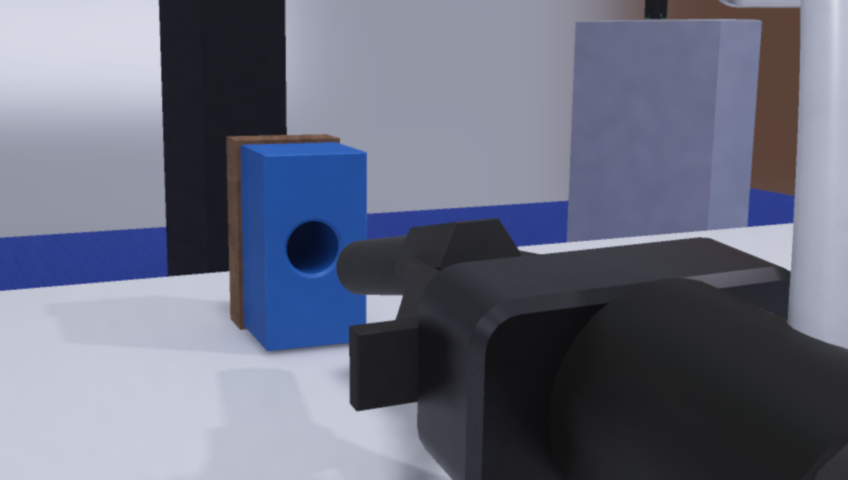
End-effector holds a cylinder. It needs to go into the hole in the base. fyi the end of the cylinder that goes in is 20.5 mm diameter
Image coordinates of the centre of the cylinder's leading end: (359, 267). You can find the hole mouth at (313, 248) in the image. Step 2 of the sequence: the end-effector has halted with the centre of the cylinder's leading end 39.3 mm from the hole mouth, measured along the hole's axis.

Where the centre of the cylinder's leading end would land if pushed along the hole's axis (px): (328, 248)

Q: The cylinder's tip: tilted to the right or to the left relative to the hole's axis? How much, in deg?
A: Left, 3°

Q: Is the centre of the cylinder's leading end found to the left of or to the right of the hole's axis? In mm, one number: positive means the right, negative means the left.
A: 6.4

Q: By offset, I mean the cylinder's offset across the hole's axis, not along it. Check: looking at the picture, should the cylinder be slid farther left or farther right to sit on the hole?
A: Farther left
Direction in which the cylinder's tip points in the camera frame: [-0.42, 0.04, 0.91]
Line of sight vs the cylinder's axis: 21°
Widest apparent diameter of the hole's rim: 54 px
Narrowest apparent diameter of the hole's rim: 51 px
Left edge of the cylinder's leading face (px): (339, 269)
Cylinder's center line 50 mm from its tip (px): (414, 265)

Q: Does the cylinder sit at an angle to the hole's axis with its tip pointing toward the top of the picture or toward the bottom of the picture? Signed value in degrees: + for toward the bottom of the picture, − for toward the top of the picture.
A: 13

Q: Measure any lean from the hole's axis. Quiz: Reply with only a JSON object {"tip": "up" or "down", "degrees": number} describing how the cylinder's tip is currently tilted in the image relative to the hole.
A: {"tip": "down", "degrees": 13}
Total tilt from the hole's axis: 13°
